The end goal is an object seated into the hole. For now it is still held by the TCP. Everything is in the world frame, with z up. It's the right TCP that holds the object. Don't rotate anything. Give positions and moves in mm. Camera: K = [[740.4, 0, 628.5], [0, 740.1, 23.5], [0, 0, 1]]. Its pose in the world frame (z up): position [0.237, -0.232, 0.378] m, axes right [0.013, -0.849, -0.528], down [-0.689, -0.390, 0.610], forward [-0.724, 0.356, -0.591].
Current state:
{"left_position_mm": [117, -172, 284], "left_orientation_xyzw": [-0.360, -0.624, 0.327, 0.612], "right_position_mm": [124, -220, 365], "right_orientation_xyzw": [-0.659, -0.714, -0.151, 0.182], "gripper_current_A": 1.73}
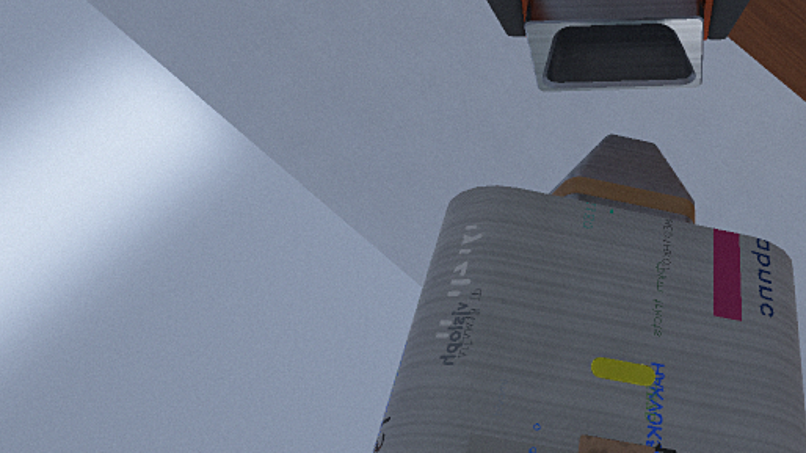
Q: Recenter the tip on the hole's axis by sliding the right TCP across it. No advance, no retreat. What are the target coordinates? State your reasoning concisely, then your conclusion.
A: Now at [124, -220, 365]
Move by [2, 2, 1]
x: 124 + 2 = 126
y: -220 + 2 = -218
z: 365 + 1 = 366
=> [126, -218, 366]
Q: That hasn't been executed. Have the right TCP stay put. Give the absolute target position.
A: [124, -220, 365]
